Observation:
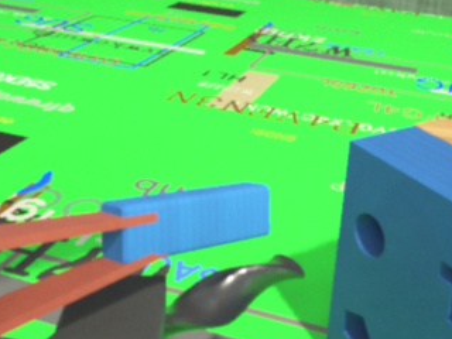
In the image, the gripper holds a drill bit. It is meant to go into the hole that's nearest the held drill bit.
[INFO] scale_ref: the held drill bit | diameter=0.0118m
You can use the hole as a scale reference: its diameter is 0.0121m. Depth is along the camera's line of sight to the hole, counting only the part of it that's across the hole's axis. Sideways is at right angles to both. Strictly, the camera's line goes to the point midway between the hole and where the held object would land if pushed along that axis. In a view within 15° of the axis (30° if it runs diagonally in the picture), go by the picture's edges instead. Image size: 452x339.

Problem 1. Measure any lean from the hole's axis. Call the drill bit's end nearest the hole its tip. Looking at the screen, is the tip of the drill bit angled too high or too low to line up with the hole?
Too high

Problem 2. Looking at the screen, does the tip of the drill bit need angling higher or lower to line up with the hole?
Lower

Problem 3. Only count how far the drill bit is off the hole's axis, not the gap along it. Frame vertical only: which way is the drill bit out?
Toward the bottom

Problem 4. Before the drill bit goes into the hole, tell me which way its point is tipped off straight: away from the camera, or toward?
Away

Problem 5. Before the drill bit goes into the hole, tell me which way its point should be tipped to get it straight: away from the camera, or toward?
Toward

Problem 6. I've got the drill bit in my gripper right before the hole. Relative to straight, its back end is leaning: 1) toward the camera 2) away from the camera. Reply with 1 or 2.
1
